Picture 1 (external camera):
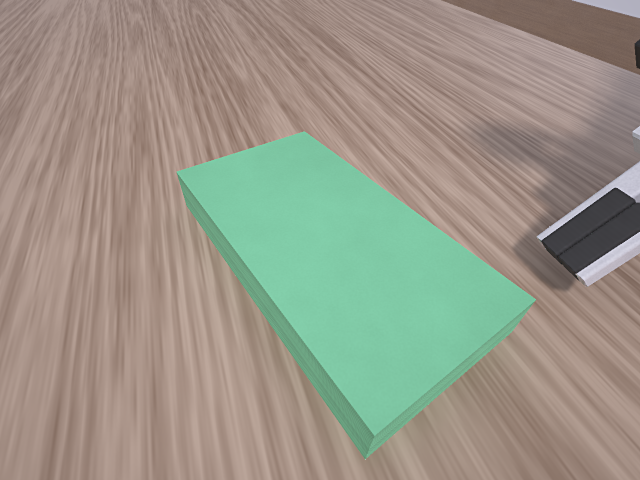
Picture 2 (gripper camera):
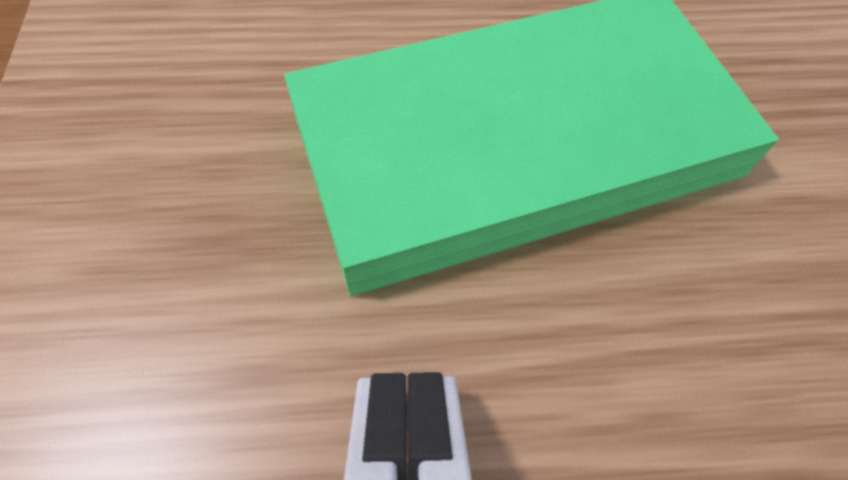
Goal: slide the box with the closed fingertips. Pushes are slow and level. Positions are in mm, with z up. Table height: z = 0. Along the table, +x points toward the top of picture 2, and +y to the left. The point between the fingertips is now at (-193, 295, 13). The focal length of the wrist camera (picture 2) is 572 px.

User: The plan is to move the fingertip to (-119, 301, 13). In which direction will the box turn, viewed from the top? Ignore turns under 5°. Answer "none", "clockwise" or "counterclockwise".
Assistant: clockwise
